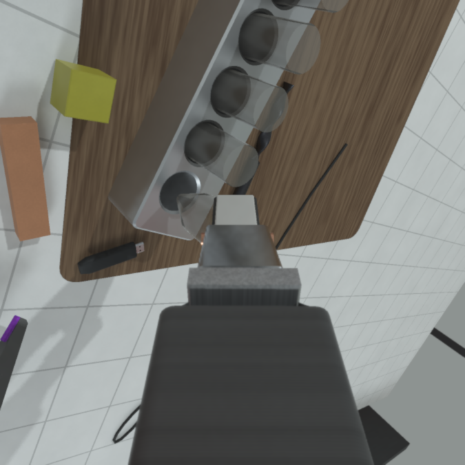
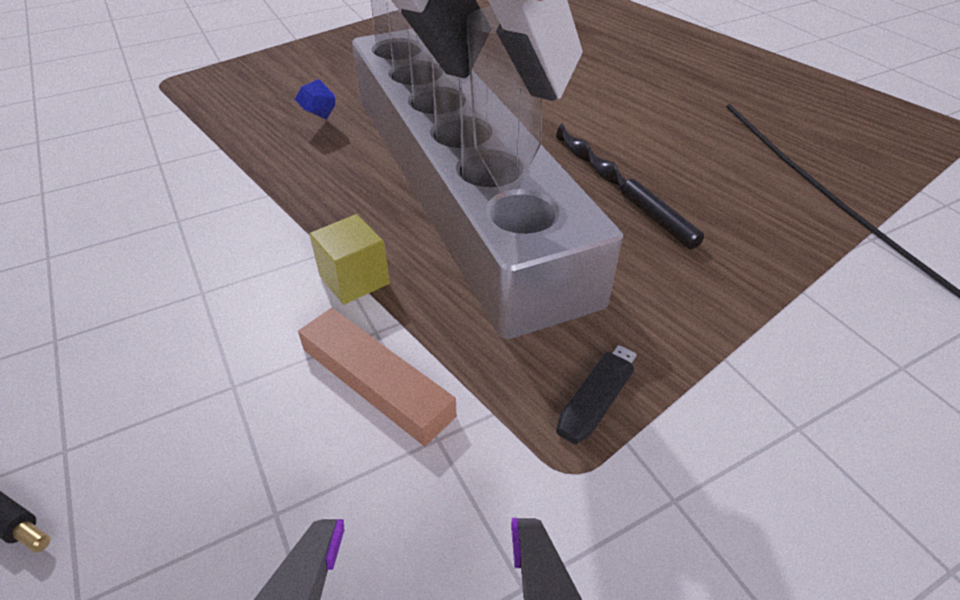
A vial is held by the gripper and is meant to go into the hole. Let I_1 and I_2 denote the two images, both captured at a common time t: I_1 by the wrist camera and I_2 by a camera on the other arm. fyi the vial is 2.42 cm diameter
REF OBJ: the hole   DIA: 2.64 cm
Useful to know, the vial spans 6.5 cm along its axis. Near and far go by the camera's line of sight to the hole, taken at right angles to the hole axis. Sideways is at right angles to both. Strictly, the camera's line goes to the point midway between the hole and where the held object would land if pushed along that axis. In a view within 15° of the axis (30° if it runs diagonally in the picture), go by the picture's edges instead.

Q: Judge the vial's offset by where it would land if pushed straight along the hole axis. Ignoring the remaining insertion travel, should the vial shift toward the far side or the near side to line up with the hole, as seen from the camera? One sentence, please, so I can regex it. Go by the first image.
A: It should shift toward the far side.
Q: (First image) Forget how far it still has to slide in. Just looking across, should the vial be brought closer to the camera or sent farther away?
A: farther away
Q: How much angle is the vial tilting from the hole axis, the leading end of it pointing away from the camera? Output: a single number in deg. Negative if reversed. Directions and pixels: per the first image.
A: 3
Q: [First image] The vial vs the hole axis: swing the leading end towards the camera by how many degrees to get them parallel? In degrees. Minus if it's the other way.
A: 3
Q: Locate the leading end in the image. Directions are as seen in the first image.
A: (181, 198)
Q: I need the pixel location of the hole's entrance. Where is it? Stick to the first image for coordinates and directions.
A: (180, 192)
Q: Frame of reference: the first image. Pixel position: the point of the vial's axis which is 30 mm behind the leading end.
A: (208, 220)
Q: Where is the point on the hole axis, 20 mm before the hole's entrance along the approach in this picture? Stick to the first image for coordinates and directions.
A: (197, 207)
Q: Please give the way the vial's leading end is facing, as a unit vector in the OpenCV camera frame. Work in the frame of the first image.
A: [-0.58, -0.44, 0.69]
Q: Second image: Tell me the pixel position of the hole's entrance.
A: (522, 210)
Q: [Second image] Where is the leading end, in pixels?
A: (509, 192)
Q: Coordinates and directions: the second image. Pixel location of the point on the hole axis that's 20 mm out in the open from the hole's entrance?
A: (525, 167)
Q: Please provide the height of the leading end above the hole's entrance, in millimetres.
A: 10.9 mm
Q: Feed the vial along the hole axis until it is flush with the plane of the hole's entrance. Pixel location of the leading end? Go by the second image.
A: (508, 215)
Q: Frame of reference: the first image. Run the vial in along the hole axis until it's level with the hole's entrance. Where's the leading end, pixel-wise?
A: (171, 190)
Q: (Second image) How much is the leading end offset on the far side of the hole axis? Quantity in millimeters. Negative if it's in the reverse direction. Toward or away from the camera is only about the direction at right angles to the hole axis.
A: -3.4
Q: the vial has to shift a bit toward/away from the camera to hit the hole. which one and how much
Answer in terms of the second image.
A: away, 3.4 mm
